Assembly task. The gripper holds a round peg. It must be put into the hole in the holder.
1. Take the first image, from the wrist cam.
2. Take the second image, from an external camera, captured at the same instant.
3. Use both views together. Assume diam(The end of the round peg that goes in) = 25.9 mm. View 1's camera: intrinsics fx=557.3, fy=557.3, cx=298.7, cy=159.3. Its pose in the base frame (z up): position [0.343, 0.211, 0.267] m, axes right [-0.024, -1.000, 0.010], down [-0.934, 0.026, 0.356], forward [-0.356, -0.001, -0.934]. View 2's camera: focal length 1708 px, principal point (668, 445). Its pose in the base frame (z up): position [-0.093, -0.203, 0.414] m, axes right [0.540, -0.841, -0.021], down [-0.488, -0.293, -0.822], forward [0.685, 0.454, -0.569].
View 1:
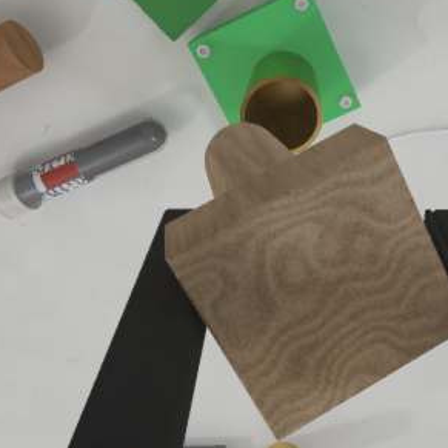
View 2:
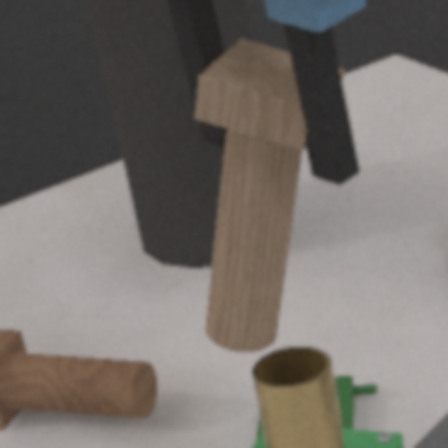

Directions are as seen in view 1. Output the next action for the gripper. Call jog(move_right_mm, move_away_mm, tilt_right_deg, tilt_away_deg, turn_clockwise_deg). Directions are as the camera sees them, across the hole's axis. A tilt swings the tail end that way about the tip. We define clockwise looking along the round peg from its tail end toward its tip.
jog(11.0, -12.6, -11, 11, 0)
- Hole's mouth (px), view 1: (281, 117)
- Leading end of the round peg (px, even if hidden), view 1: (242, 159)
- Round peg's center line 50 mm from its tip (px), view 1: (268, 199)
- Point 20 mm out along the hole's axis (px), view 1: (280, 134)
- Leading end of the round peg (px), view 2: (240, 335)
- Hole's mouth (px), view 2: (291, 366)
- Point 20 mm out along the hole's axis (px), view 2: (284, 320)
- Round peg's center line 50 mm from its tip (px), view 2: (255, 218)
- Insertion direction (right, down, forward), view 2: [0.02, 0.82, 0.57]
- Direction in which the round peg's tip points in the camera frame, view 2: [-0.24, 0.80, 0.55]
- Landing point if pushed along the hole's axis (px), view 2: (247, 369)
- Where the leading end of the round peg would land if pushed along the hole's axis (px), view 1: (246, 145)
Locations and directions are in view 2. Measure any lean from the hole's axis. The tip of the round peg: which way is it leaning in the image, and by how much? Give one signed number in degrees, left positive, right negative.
15°
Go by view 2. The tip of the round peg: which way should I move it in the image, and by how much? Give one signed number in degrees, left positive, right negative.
-15°
